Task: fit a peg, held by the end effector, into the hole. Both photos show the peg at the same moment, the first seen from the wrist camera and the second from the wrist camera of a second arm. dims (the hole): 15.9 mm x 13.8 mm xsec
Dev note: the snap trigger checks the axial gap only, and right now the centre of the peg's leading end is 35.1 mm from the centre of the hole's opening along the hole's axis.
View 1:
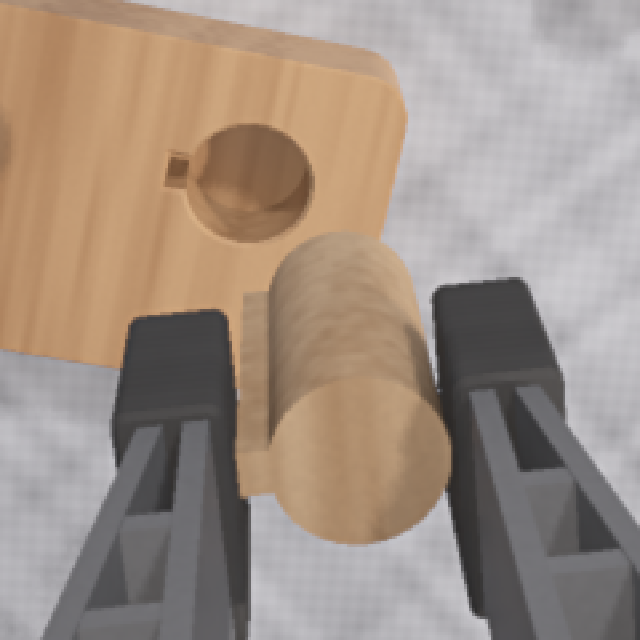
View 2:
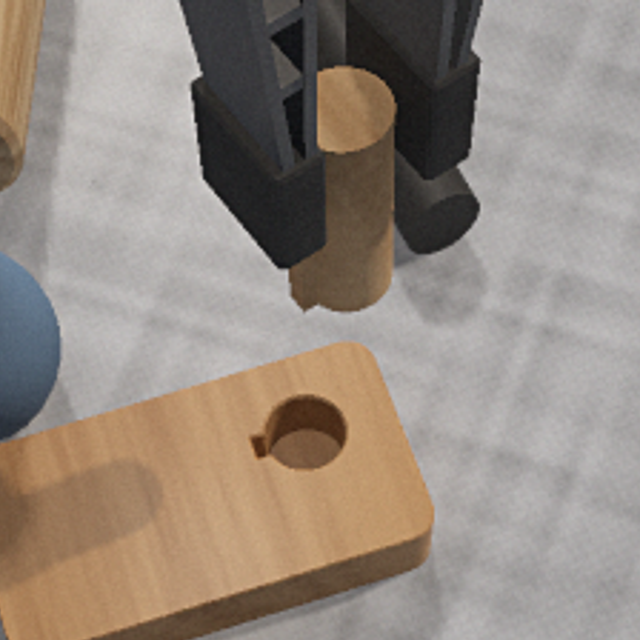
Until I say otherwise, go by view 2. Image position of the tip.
(346,273)
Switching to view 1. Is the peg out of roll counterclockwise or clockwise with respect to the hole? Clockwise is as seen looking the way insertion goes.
Counterclockwise
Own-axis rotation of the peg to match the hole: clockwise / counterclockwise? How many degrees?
17° clockwise
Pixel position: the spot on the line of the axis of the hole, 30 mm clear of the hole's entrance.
(245,292)
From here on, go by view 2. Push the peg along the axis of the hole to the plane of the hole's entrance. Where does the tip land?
(346,403)
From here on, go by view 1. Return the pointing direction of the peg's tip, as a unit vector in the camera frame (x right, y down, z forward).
[-0.09, -0.26, 0.96]
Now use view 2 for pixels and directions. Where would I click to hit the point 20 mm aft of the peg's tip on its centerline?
(343,177)
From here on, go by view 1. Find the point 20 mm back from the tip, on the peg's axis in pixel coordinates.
(352,393)
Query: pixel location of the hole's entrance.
(248,185)
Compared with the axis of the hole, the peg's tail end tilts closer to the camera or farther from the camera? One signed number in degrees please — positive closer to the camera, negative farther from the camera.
2
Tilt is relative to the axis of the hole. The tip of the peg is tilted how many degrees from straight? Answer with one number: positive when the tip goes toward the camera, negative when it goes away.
-2°
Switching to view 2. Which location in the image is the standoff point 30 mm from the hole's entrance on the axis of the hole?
(299,327)
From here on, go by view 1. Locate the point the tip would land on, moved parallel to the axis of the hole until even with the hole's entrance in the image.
(327,175)
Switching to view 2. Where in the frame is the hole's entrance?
(304,432)
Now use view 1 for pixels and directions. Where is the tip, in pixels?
(341,300)
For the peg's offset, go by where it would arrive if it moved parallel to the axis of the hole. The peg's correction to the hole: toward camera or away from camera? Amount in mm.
Away from camera, 0.8 mm.
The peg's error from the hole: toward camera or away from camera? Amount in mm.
Toward camera, 0.8 mm.
